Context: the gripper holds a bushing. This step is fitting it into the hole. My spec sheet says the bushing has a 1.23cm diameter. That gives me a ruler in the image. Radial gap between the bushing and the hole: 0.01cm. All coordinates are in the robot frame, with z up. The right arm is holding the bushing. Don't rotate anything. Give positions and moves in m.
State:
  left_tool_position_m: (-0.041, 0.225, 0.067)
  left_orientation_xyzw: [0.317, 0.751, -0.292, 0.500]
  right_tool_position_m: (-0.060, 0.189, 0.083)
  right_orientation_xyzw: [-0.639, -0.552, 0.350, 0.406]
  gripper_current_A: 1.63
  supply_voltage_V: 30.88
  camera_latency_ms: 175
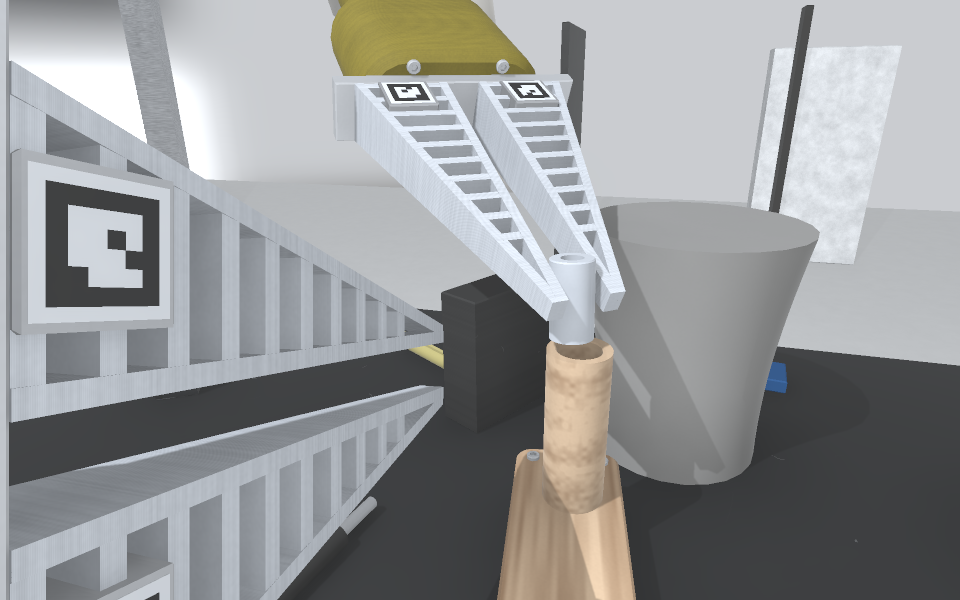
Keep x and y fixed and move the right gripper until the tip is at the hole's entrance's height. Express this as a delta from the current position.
(0.000, 0.000, -0.003)
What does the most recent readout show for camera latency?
175 ms
